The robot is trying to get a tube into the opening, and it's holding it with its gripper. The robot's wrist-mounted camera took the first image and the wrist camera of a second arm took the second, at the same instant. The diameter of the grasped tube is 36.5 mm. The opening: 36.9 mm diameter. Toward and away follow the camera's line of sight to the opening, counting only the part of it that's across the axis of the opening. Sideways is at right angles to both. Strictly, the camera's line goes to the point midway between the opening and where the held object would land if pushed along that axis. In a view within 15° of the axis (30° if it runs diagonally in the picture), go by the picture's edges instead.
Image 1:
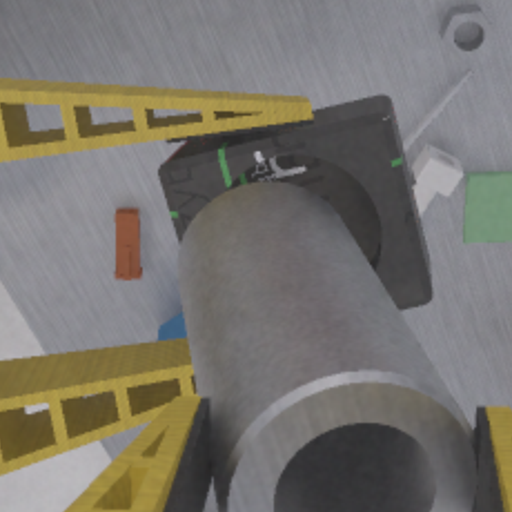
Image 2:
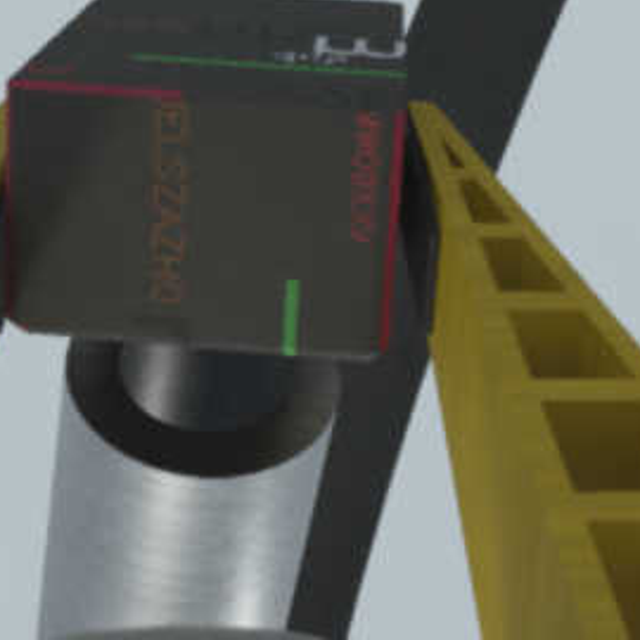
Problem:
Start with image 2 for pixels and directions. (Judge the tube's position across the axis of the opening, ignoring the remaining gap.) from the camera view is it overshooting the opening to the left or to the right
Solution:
to the left
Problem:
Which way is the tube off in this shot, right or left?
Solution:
It's off to the left.
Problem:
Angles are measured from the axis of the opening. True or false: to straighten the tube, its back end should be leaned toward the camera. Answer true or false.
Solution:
true
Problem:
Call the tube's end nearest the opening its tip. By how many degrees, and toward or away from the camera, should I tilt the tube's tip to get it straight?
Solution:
14 degrees, away from the camera.
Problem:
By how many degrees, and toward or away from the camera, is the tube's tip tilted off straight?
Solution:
14 degrees, toward the camera.
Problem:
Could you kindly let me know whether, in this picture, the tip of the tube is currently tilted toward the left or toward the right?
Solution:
The tip is tilted toward the right.
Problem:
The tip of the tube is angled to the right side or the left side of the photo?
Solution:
It is angled to the right side.
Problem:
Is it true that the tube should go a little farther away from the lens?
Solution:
Yes
